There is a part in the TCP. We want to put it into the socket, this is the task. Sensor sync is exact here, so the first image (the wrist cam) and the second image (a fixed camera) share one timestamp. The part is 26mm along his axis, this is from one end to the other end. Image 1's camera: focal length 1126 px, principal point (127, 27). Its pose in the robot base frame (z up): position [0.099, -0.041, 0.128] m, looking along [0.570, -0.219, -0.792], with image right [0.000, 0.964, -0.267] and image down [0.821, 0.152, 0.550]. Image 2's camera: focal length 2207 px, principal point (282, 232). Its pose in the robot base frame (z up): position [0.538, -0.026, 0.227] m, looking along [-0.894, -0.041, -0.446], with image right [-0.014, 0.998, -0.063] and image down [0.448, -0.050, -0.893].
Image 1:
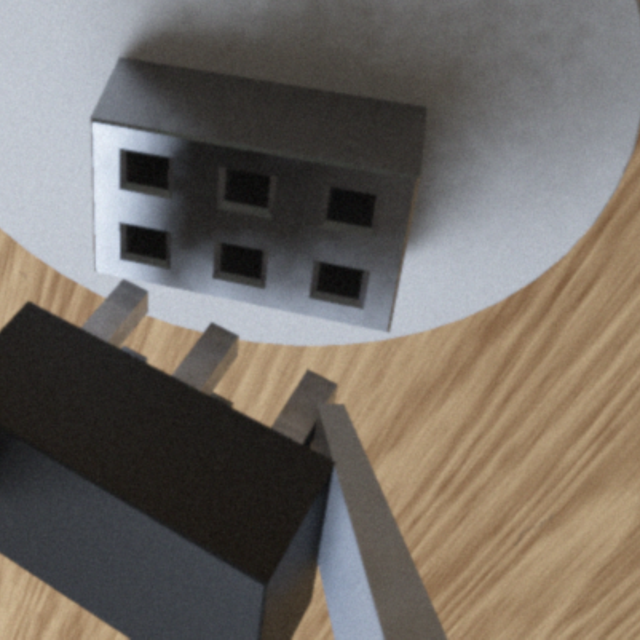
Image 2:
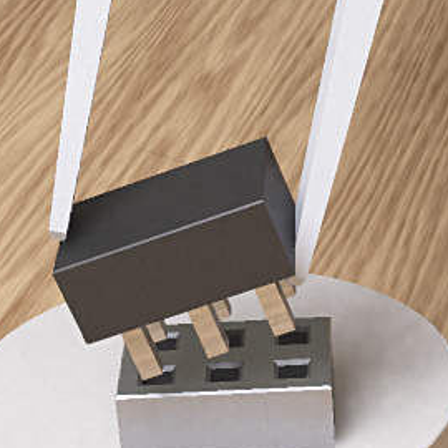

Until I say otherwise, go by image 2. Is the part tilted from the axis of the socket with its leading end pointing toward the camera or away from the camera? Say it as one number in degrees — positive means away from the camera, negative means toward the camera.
-1
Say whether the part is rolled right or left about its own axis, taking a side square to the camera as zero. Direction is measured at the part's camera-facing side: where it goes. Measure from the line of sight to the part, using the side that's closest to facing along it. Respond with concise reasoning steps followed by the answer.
Across its leading end, its midline runs from (146, 357) to (295, 307)
Square to the camera, that would run from (146, 366) to (293, 298)
So it's rolled about 14° left
Answer: left
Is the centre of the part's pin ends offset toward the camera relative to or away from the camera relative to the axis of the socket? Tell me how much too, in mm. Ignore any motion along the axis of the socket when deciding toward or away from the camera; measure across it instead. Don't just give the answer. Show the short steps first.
Image 2: leading end at (220, 332), socket at (225, 355)
Image 1: leading end at (222, 372), socket at (243, 229)
Let g be the gap along the axis, d the offset away from image 2's camera, and s the offset to the right in image 2
s ≈ -0.6 mm
In image 2 it looks 4.0 mm out along the axis: 0.87 g + 0.49 d = 4.0
In image 1 it looks 16.6 mm out along the axis: 0.71 g - 0.69 d - 0.15 s = 16.6
Solving: g = 11.4 mm, d = -12.2 mm
Answer: toward, 12.2 mm
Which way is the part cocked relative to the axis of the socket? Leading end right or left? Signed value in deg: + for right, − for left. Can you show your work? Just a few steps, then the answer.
Leading end at (220, 332)
20 mm back along its center line: (175, 235)
If it were straight, that would be at (211, 228)
The difference has a component of 36.0 px left
At about 5.98 px/mm, that's 36.0 / 5.98 = 6.0 mm
Its back end leans asin(6.0 / 20) = 17° that way, so its leading end points right
Answer: 17
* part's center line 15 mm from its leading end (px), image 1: (154, 469)
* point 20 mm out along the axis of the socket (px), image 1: (207, 361)
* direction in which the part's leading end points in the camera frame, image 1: [0.54, -0.48, 0.69]
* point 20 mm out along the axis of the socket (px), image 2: (217, 255)
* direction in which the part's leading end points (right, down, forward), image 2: [0.36, 0.83, 0.42]
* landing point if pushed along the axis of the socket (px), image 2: (225, 389)
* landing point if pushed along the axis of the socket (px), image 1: (240, 300)
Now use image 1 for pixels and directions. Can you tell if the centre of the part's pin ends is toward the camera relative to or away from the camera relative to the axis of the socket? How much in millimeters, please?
away, 12.0 mm
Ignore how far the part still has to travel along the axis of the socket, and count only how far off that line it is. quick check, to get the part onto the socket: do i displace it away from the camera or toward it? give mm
toward the camera, 12.0 mm
